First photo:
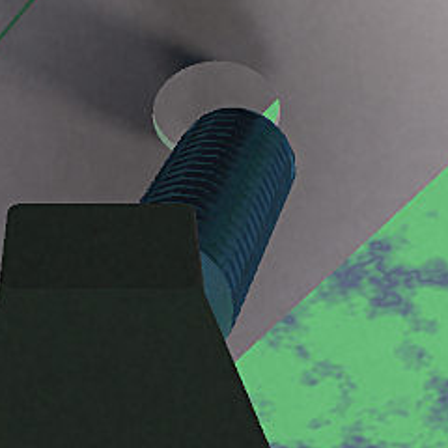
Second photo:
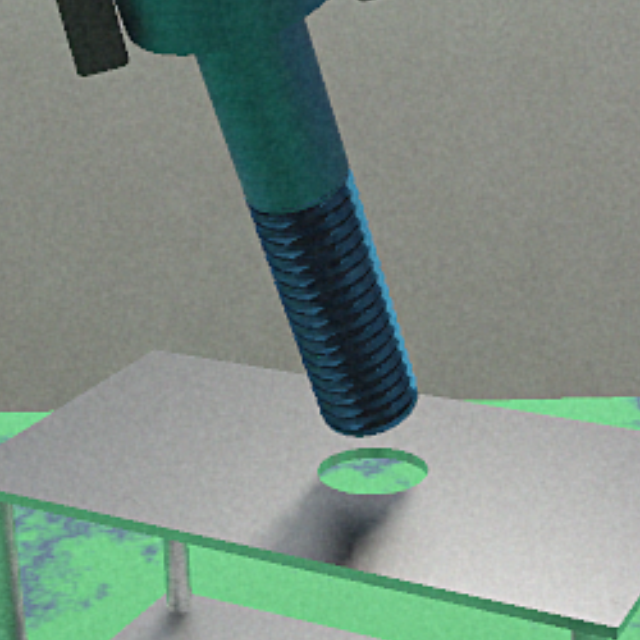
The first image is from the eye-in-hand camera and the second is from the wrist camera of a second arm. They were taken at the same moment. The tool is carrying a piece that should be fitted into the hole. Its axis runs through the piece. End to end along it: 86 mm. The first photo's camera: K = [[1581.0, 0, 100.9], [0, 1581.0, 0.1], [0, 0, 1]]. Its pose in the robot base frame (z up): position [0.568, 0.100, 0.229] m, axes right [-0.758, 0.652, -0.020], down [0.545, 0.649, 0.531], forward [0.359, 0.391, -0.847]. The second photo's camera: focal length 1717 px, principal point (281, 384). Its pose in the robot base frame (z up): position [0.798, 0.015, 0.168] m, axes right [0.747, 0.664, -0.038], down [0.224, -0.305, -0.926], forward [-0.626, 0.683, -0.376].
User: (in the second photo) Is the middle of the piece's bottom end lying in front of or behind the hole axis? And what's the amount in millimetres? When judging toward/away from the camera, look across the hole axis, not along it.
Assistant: behind, 2.4 mm

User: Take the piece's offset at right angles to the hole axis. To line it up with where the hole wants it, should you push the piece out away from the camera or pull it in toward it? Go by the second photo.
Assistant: Pull in

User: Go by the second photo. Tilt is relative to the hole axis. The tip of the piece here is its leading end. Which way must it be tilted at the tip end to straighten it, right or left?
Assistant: left

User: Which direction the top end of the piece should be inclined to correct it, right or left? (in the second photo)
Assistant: It should be inclined to the right.

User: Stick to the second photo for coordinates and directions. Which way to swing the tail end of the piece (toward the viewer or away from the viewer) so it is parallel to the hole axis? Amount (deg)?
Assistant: away, 17°

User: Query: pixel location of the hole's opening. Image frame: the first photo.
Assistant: (216, 113)

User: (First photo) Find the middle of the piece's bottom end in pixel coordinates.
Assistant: (237, 161)

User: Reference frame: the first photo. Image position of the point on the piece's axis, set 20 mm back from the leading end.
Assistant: (206, 219)

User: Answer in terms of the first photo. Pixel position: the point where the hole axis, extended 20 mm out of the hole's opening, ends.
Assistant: (222, 207)

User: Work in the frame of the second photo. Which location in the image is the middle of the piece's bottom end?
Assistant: (371, 405)

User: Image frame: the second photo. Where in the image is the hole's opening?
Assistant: (372, 470)

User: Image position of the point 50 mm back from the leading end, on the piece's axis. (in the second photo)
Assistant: (283, 140)

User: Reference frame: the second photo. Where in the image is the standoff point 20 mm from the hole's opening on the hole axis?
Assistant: (370, 351)

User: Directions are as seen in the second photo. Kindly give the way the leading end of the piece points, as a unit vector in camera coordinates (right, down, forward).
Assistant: [0.28, 0.75, 0.61]

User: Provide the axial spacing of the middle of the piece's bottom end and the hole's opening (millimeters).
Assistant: 10.1 mm

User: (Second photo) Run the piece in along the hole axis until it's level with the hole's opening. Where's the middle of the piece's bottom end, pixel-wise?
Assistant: (372, 463)

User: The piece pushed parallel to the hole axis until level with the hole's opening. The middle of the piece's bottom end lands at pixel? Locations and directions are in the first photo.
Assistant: (233, 116)
